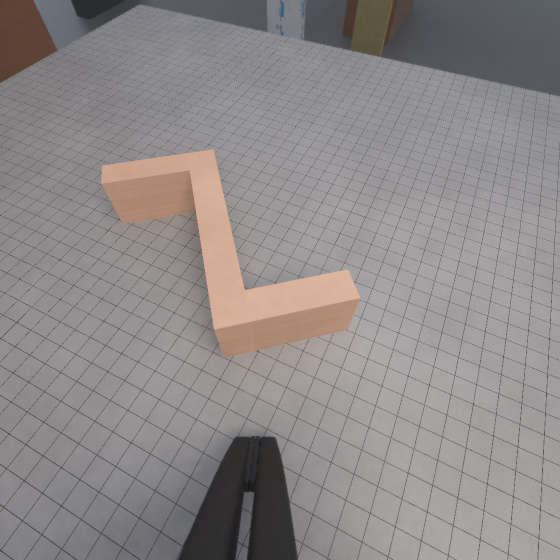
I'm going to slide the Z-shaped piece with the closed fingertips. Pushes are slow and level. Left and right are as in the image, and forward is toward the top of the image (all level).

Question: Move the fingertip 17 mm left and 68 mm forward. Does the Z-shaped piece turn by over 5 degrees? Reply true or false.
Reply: false

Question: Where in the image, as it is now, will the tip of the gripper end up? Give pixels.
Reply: (229, 304)

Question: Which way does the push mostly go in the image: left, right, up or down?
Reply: up

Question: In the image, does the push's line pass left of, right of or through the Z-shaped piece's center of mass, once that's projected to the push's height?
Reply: Through it
